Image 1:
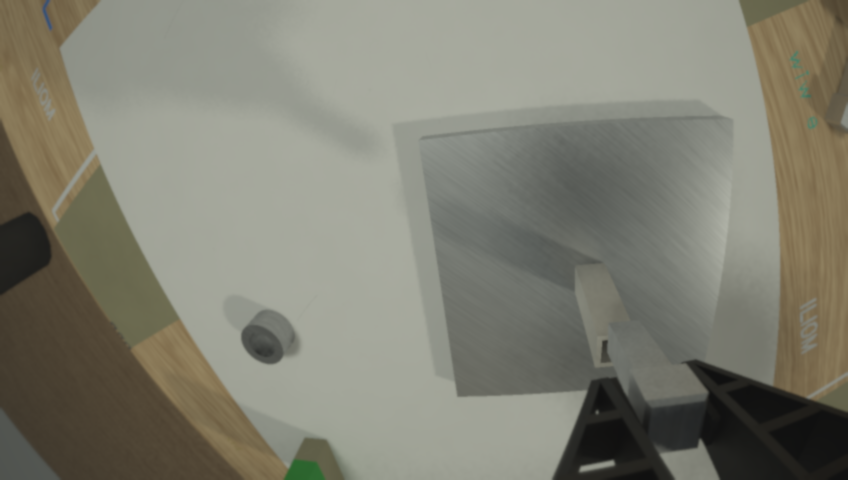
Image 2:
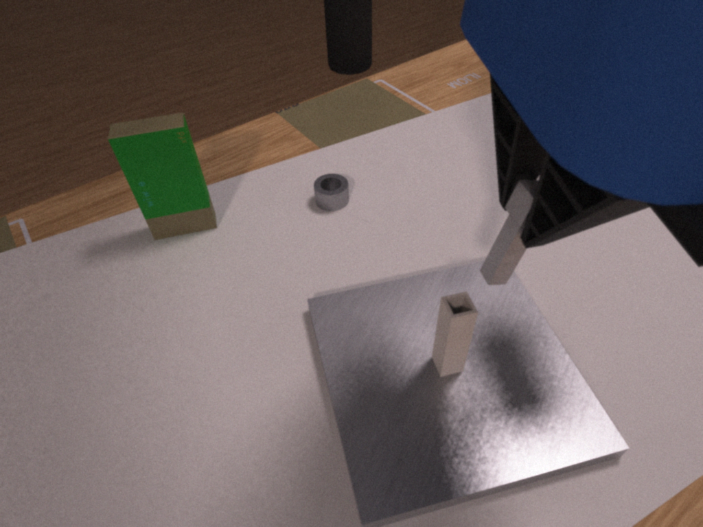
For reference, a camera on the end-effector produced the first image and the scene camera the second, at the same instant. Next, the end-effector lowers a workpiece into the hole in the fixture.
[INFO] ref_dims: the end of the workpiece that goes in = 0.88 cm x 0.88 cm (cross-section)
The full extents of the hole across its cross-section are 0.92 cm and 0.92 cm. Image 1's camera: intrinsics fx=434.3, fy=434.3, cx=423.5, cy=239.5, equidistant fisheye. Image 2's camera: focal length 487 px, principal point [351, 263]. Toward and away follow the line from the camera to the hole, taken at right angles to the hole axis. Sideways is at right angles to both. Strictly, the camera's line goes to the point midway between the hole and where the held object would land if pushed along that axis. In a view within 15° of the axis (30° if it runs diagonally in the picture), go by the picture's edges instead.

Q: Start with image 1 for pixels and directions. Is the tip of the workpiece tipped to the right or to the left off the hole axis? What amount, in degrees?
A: Left, 4°
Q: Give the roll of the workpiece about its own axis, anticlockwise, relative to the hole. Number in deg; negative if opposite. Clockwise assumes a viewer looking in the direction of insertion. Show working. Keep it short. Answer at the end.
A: Across its tip, its midline runs from [607, 337] to [637, 334]
Matched to the hole, that would run from [607, 337] to [637, 334]
So it's rolled about 0°
So: 0
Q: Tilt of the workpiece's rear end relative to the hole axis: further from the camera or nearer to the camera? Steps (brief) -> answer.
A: If it were straight, the workpiece would be seen about 38° from end-on
It's seen about 25° from end-on
Its rear end leans 38 - 25 = 13° nearer to the camera, so its tip points further from the camera
So: Nearer
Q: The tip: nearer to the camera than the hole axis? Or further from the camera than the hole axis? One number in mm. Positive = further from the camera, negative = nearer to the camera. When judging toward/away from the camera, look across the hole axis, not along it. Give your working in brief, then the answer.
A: Image 1: tip at [622, 335], hole at [615, 350]
Image 2: tip at [492, 278], hole at [459, 304]
Let g be the gap along the axis, d the offset away from image 1's camera, and s the offset to the right in image 1
s ≈ 3.6 mm
In image 1 it looks -3.1 mm out along the axis: 0.64 g + 0.77 d - 0.02 s = -3.1
In image 2 it looks 14.2 mm out along the axis: 0.63 g - 0.61 d - 0.48 s = 14.2
Solving: g = 11.9 mm, d = -13.8 mm
So: -13.8
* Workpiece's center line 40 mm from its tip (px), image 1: [664, 408]
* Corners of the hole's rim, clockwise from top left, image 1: [602, 340], [630, 337], [627, 360], [600, 363]
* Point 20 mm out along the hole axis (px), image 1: [628, 393]
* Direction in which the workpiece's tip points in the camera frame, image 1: [0.21, -0.15, 0.97]
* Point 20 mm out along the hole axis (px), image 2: [465, 274]
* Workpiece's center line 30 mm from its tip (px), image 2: [521, 224]
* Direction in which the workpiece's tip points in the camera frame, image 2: [-0.20, 0.72, 0.66]
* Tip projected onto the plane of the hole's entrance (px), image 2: [487, 295]
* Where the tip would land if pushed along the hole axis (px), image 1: [614, 313]
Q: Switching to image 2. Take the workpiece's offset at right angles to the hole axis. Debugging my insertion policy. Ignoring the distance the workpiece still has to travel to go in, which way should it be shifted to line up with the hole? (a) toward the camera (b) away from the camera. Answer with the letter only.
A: a
